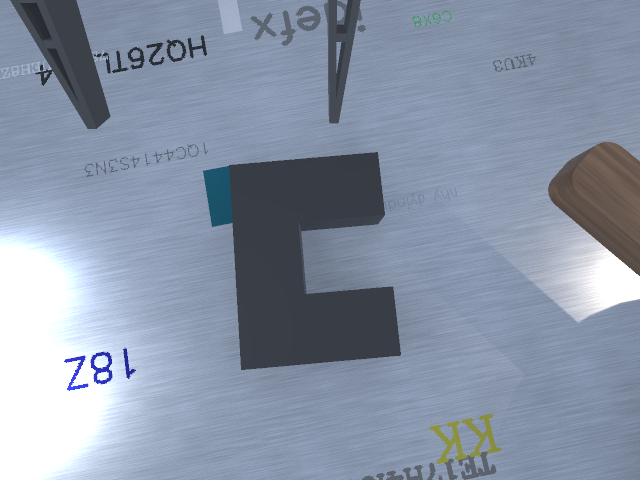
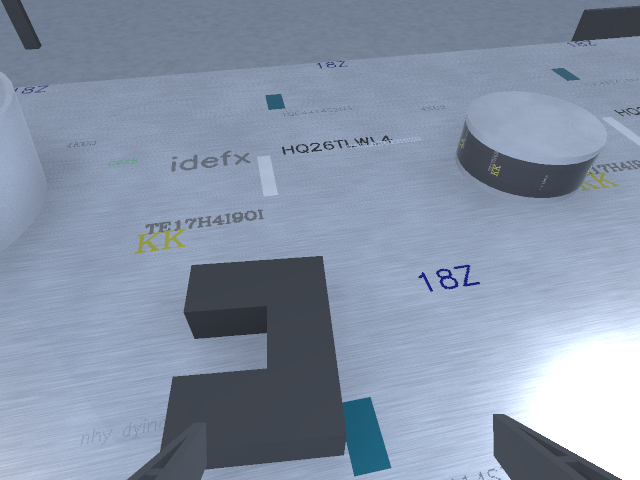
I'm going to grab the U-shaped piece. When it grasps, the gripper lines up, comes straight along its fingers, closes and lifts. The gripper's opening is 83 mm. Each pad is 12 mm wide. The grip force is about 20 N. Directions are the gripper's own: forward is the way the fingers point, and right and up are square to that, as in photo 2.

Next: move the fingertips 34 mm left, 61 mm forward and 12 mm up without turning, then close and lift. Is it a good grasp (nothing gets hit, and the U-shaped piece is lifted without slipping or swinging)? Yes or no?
Yes
